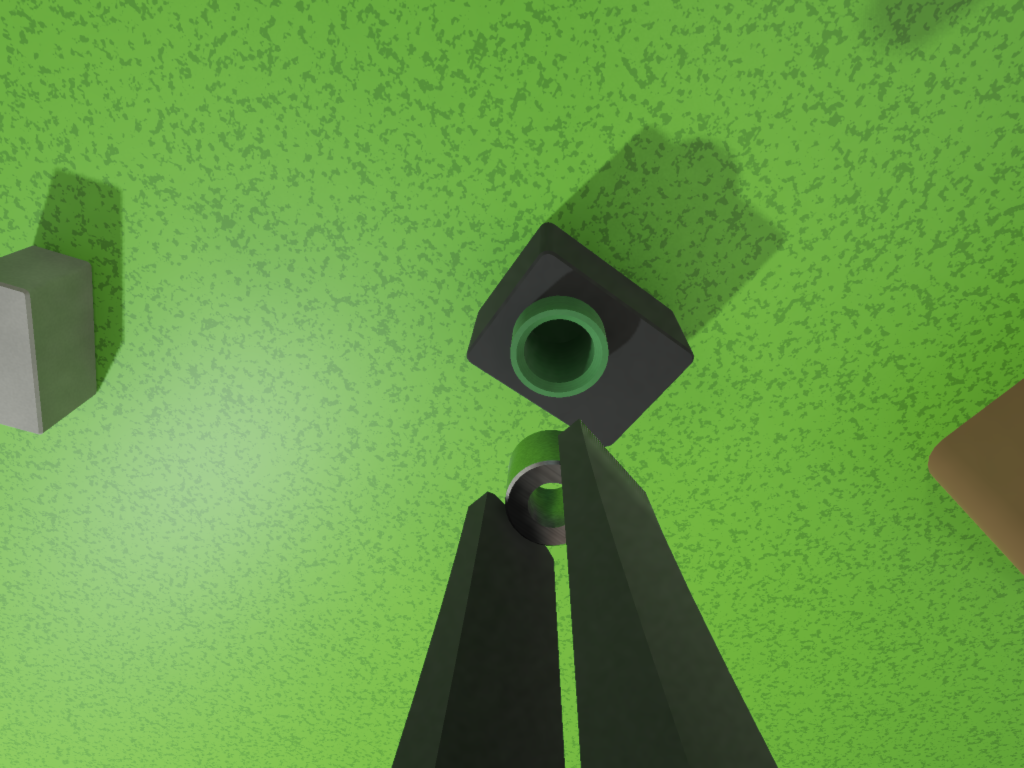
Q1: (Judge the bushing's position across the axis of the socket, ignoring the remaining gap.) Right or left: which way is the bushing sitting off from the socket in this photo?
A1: left
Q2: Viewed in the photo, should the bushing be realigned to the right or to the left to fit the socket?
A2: Right
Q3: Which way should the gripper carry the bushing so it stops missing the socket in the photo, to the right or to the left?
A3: It should carry it to the right.
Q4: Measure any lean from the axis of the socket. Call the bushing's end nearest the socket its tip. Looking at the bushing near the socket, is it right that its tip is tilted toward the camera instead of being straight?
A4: No
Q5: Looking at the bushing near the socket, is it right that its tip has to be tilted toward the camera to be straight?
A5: Yes
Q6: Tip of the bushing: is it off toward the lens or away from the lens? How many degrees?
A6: Away from the lens, 11.7°
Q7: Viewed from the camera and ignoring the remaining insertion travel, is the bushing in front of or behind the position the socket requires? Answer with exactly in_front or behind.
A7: behind
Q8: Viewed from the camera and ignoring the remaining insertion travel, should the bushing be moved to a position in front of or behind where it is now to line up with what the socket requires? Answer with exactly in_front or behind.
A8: in_front
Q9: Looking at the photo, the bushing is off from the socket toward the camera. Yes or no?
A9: No
